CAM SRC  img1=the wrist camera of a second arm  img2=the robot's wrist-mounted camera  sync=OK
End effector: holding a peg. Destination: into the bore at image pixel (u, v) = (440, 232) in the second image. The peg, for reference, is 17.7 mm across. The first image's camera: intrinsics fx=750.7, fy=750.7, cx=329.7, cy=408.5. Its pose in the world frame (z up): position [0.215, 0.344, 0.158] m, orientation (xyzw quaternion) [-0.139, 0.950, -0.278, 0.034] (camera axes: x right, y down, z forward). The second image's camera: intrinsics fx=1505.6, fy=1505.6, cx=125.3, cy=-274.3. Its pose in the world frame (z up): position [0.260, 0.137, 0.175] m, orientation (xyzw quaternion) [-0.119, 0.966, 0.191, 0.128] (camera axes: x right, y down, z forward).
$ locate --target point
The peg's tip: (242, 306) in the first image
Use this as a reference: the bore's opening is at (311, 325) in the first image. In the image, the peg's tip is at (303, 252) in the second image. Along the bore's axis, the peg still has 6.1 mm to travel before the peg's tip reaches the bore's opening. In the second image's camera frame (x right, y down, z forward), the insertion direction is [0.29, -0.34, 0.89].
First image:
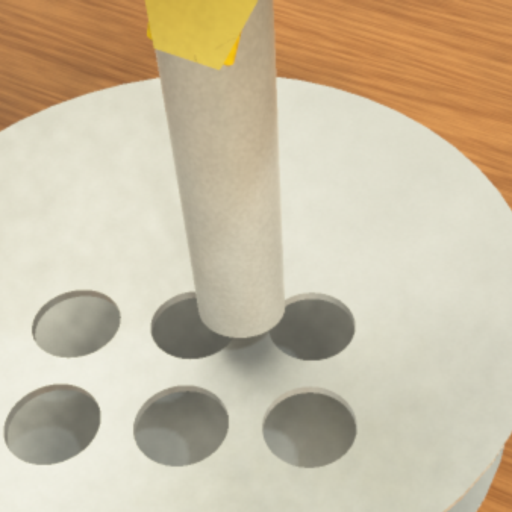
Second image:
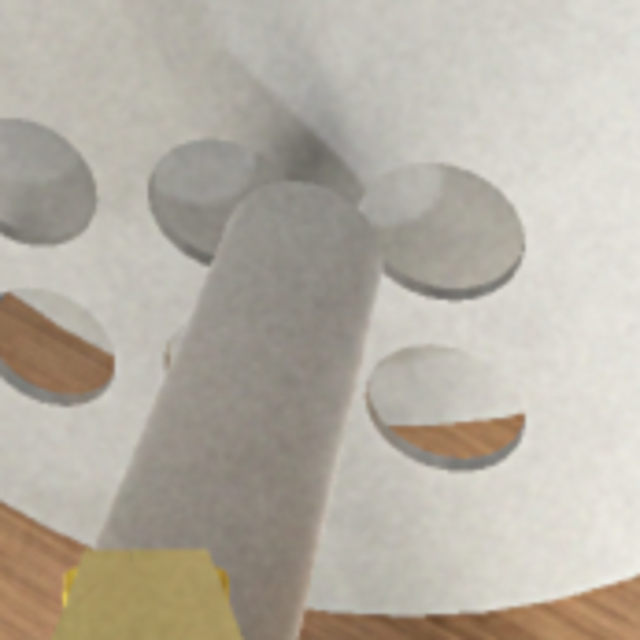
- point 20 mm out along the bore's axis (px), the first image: (311, 258)
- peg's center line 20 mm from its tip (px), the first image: (234, 227)
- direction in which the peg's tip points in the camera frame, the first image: [-0.02, 0.61, 0.79]
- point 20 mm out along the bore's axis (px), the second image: (418, 360)
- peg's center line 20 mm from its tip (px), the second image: (266, 369)
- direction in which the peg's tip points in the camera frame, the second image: [0.29, -0.25, 0.92]
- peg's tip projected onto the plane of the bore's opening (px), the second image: (313, 218)
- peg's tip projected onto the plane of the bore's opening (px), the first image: (244, 325)

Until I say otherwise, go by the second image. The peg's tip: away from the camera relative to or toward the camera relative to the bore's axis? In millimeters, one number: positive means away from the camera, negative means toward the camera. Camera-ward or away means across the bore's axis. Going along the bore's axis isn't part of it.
3.1

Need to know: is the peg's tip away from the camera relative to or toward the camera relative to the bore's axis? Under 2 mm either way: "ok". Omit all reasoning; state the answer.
away

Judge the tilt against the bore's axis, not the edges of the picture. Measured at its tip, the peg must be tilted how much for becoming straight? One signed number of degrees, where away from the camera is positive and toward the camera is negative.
-5°
